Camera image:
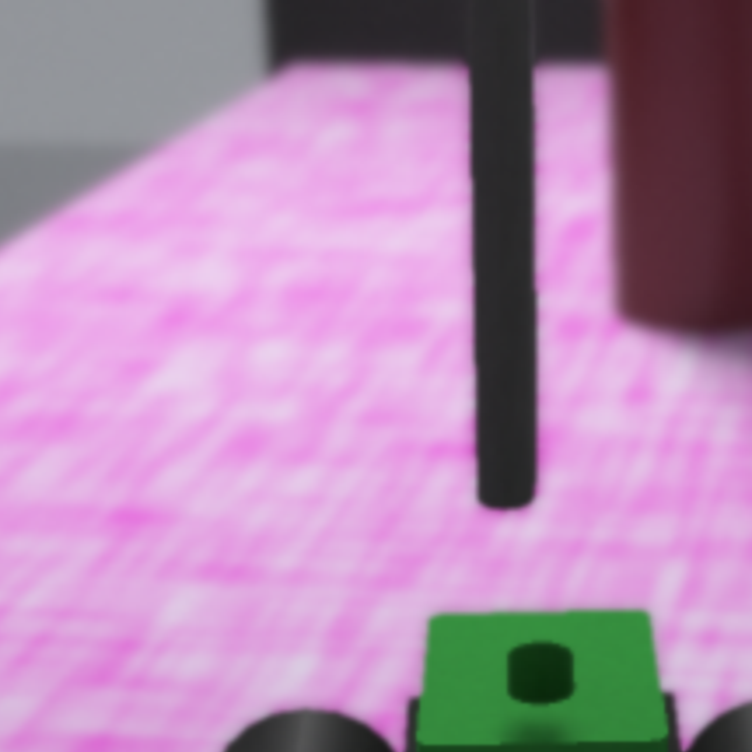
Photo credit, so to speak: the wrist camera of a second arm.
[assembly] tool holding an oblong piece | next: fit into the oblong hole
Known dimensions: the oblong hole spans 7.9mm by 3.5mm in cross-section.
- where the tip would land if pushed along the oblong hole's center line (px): (513, 658)

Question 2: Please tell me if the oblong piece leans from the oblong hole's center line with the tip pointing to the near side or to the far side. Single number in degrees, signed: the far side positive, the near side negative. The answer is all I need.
0.3

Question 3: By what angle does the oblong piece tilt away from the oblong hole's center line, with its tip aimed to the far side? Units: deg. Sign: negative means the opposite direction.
0.3

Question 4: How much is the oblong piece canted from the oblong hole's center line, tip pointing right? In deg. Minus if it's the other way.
-0.8
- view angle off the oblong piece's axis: 70.1°

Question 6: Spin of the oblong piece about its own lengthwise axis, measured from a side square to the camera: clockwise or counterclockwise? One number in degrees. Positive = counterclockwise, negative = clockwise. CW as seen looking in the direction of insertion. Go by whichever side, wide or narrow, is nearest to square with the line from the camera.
-3.2

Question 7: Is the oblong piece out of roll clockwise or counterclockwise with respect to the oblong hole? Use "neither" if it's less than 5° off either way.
neither

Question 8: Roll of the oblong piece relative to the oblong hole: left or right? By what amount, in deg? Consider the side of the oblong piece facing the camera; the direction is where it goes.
left, 2.8°

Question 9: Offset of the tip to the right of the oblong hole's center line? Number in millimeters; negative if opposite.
-1
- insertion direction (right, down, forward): [0.03, 0.95, 0.32]
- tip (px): (508, 487)

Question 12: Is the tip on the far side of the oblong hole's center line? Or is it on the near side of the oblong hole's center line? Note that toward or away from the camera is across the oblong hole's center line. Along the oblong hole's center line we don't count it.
far side

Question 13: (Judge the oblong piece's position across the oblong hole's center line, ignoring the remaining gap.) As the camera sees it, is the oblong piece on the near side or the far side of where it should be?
the far side
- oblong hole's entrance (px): (540, 672)
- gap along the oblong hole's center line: 10 mm
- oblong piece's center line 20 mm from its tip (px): (502, 104)
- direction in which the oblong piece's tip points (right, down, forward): [0.01, 0.95, 0.32]
